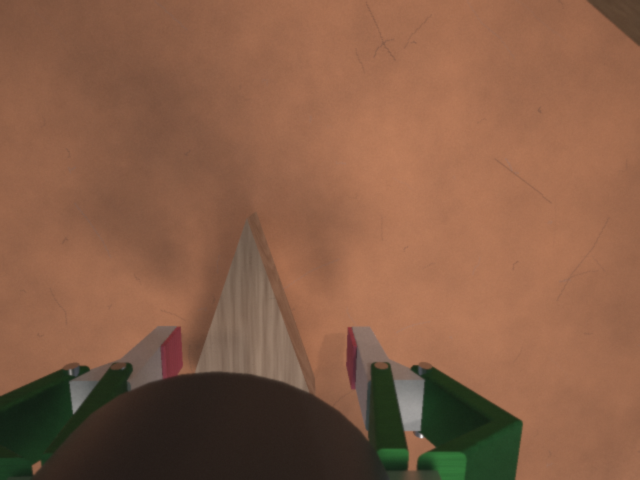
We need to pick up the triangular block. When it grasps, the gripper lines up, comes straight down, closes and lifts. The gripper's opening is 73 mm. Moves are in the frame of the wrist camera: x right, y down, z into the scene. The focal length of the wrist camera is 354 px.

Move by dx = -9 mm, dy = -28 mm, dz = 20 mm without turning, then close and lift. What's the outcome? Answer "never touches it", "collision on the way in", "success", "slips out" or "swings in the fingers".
success

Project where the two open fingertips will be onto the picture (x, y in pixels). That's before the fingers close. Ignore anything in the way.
(179, 279) and (325, 280)

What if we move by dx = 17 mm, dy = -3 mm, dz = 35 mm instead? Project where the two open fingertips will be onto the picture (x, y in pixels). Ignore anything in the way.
(238, 321) and (372, 322)
